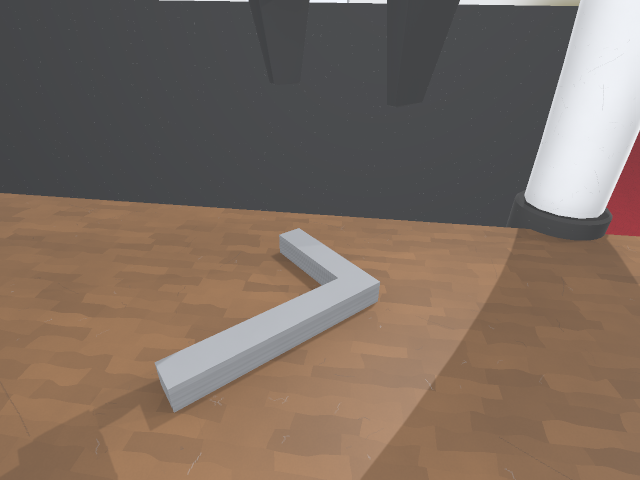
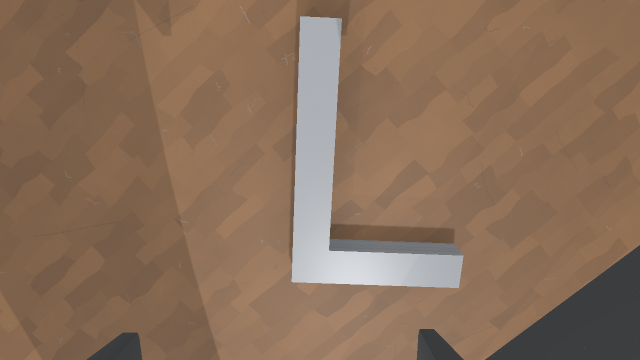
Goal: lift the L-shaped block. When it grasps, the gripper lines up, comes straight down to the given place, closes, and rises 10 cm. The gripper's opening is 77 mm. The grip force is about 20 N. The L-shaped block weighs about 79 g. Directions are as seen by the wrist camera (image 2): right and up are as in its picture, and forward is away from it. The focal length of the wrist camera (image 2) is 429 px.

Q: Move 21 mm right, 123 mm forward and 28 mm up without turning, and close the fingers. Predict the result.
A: The fingers miss it, and close on air.

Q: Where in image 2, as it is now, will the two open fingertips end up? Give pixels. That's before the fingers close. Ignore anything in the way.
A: (269, 218) and (405, 217)

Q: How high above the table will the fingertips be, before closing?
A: 22 mm
